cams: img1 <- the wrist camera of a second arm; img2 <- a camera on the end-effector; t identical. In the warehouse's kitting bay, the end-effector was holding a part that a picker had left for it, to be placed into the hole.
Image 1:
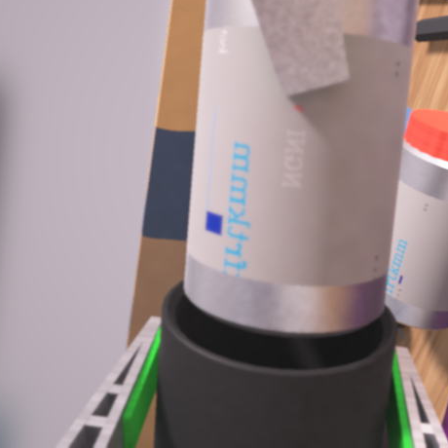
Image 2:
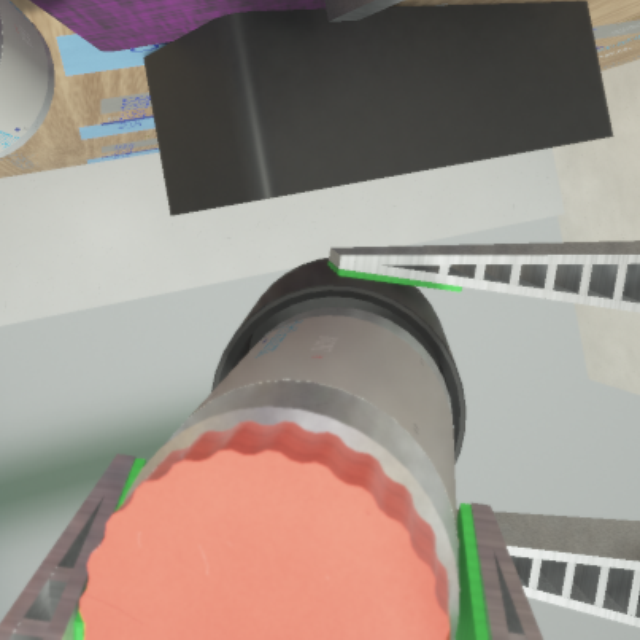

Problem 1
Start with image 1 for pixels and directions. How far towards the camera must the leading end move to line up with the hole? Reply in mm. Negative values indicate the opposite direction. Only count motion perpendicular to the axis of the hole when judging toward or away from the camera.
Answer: -1.2

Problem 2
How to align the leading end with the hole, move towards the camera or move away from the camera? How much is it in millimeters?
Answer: away, 1.2 mm

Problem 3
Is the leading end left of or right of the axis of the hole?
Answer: right

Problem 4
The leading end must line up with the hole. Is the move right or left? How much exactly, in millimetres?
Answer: left, 0.6 mm

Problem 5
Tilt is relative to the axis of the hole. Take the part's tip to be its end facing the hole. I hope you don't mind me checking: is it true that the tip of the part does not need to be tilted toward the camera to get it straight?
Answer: Yes

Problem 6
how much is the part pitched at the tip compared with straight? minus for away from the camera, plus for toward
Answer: +4°
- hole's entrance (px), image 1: (280, 306)
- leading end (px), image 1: (283, 297)
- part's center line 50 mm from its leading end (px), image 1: (302, 105)
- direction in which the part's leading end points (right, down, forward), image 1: [-0.09, 0.99, 0.09]
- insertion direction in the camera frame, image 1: [-0.09, 0.98, 0.17]
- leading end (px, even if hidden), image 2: (341, 414)
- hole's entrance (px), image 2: (336, 412)
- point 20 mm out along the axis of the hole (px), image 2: (332, 441)
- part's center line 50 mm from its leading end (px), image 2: (309, 501)
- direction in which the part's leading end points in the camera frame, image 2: [0.18, -0.02, 0.98]
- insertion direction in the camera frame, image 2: [0.10, -0.03, 0.99]
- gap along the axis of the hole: 3.2 mm
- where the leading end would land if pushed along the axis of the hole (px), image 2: (341, 410)
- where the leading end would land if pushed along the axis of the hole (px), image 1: (282, 308)
